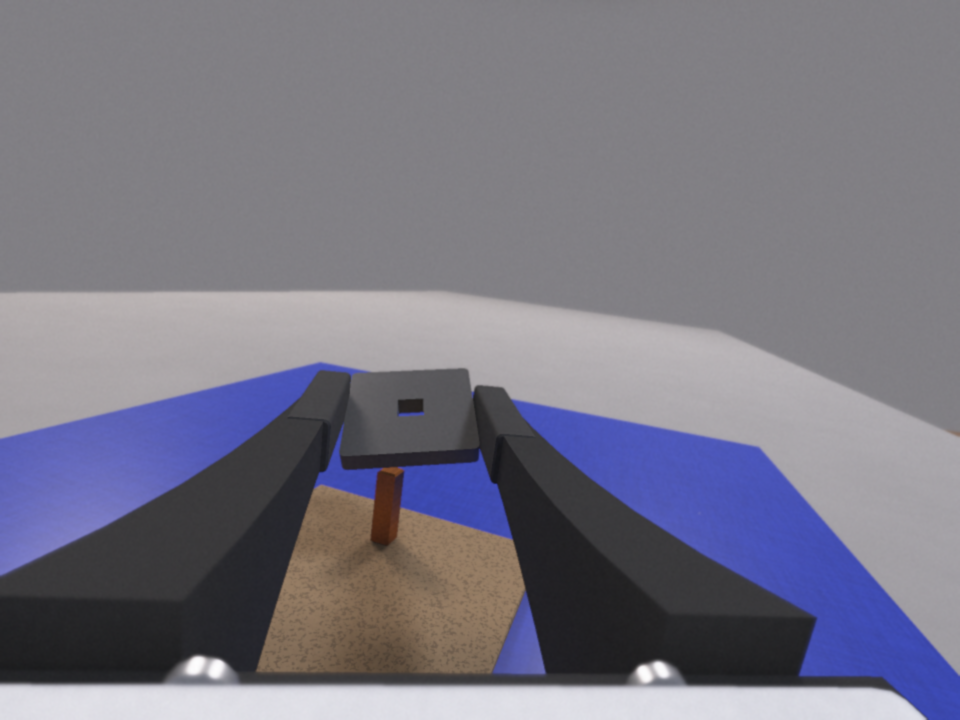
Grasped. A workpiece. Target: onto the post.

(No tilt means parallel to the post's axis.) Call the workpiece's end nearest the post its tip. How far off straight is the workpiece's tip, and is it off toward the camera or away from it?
24°, away from the camera
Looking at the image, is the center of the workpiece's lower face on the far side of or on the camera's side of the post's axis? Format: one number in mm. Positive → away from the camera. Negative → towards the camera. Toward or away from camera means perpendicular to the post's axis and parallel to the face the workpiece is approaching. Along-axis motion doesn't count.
-9.3
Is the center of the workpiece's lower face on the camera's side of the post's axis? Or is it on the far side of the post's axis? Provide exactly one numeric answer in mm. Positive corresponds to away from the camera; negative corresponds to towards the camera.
-9.3
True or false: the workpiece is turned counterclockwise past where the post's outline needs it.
True
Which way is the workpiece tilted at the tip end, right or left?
Right
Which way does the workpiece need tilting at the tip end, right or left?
Left
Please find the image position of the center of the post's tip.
[391, 469]
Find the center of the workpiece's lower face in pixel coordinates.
[411, 421]
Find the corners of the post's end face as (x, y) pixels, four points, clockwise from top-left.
[379, 470], [387, 464], [402, 468], [394, 474]
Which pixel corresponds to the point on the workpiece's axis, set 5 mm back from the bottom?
[410, 408]
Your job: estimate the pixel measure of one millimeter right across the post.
3.1
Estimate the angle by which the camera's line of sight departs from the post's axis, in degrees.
67 degrees
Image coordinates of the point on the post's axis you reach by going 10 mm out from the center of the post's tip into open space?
[394, 439]
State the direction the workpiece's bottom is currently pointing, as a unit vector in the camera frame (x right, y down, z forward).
[-0.02, 0.82, 0.56]
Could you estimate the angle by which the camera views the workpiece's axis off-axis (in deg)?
49 degrees
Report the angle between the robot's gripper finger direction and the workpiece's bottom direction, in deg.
69 degrees
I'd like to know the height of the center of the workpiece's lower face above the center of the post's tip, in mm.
19.5 mm
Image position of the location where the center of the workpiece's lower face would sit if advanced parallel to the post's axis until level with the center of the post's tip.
[404, 482]
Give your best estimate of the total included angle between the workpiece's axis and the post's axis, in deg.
25 degrees
